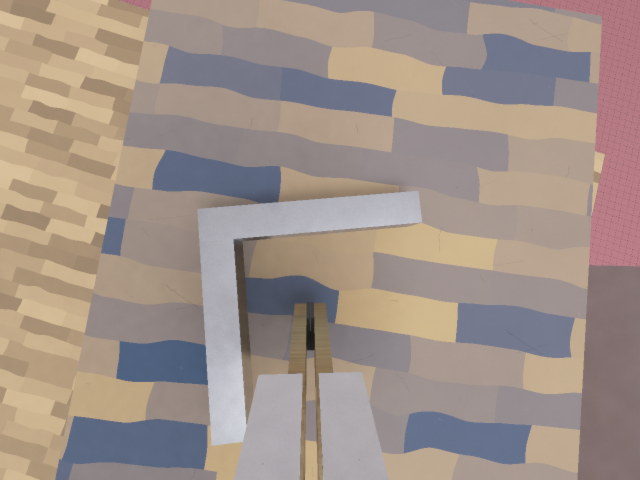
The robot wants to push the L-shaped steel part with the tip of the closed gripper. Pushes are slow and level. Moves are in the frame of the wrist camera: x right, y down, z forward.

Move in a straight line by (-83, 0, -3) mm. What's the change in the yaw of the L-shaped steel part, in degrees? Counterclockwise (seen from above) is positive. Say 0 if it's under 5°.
-18

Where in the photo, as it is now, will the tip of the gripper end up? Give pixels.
(168, 319)

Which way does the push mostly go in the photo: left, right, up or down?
left

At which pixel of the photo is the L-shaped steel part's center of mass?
(274, 270)

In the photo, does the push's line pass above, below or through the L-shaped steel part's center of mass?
Below it

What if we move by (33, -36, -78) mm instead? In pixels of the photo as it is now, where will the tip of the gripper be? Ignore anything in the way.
(414, 277)
